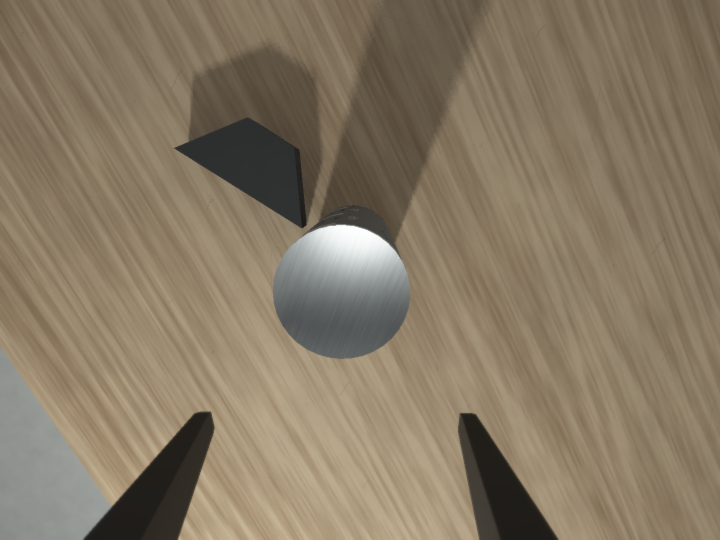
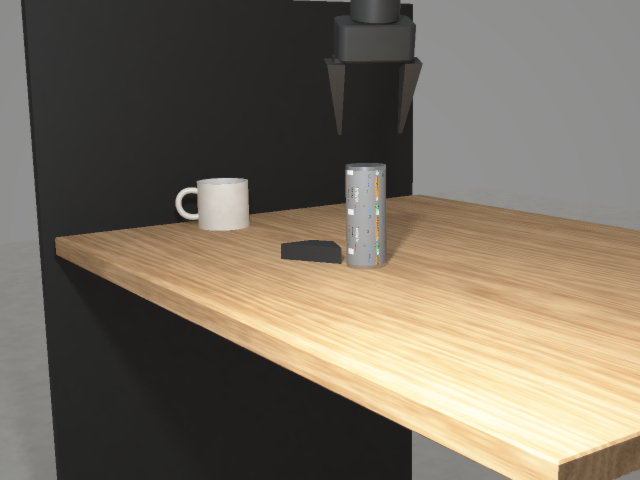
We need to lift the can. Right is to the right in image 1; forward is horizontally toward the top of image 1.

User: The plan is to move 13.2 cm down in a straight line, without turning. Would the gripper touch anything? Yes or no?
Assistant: No
